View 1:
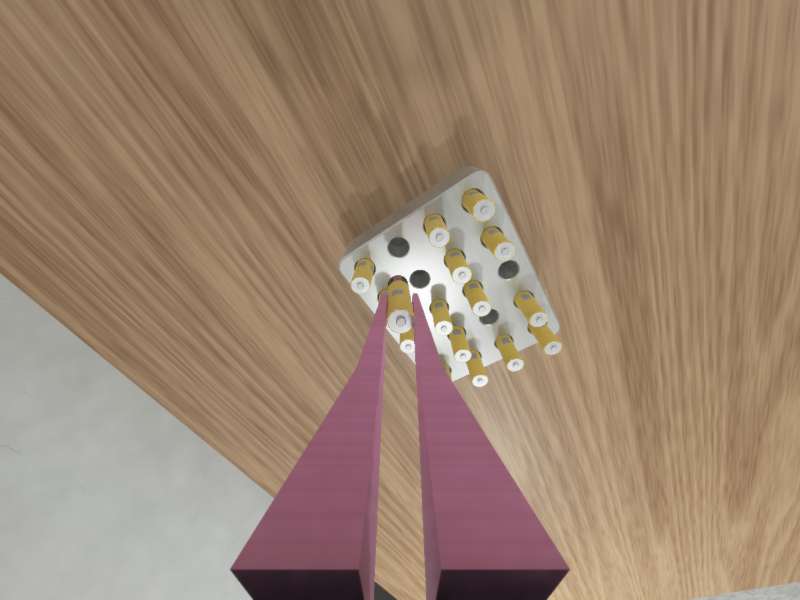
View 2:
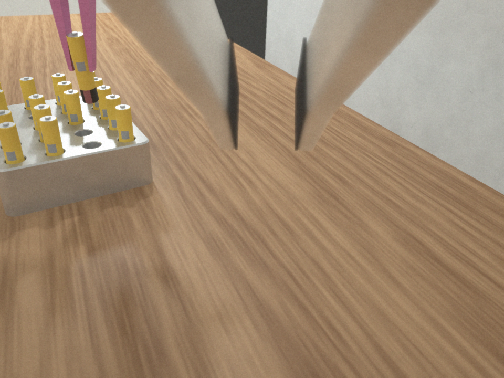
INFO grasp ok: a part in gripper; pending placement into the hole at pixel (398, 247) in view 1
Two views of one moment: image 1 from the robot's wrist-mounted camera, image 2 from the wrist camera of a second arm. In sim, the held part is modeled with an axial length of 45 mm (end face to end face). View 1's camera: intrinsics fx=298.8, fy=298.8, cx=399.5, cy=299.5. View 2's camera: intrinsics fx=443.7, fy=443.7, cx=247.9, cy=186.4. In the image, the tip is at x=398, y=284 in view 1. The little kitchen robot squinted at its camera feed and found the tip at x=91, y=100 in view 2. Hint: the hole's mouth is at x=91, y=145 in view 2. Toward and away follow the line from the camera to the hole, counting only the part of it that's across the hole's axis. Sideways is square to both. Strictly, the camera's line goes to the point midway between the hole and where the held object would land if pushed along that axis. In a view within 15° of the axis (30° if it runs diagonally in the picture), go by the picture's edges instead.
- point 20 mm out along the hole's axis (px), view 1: x=398, y=260
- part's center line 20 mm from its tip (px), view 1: x=399, y=298
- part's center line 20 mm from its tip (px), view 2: x=84, y=72
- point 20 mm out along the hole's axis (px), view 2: x=87, y=117
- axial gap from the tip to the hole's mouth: 27.8 mm
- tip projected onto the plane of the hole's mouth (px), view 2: x=96, y=139
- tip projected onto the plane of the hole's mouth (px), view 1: x=398, y=264

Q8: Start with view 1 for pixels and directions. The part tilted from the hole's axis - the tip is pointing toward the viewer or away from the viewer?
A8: away

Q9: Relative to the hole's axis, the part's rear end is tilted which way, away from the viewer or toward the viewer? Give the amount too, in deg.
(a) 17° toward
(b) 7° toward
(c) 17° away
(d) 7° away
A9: b

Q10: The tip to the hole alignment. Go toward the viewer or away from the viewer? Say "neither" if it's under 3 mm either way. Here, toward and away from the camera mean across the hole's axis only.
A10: toward

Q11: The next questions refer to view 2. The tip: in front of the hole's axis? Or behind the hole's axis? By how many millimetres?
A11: 9.3 mm behind
